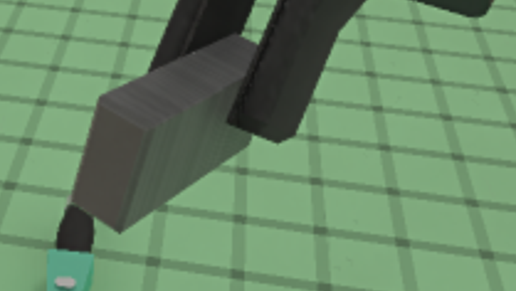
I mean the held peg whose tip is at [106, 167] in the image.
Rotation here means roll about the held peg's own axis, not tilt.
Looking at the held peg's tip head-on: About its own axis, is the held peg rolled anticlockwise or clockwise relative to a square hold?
clockwise
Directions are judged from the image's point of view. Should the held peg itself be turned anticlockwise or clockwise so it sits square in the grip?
anticlockwise
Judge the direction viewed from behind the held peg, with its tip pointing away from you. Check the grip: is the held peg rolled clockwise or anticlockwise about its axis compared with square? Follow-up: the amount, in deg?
6° anticlockwise
